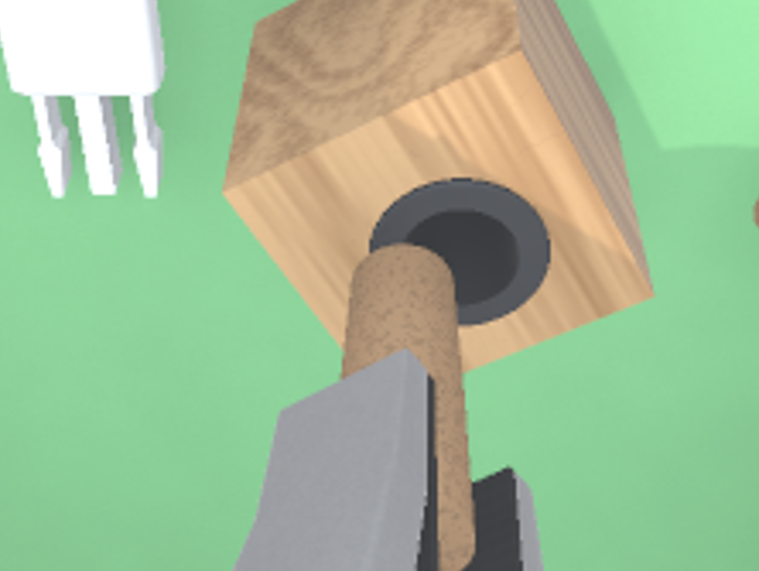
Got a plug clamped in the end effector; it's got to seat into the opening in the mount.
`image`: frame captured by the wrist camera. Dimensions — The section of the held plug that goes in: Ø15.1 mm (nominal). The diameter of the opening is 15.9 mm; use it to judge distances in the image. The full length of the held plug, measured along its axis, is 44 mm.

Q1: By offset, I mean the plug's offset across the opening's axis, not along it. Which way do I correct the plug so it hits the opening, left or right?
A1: right
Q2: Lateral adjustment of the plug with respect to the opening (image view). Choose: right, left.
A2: Right
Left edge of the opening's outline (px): [399, 260]
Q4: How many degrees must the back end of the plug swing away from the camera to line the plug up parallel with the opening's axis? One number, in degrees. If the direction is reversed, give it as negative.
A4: 0
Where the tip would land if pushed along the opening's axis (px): [402, 273]
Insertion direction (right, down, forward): [0.00, -0.65, 0.76]
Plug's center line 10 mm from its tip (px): [402, 335]
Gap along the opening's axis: 3 mm
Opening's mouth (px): [459, 259]
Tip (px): [402, 285]
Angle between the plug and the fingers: 0°
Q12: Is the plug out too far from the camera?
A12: Yes
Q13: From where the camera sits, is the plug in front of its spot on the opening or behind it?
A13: behind
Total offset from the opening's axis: 8 mm
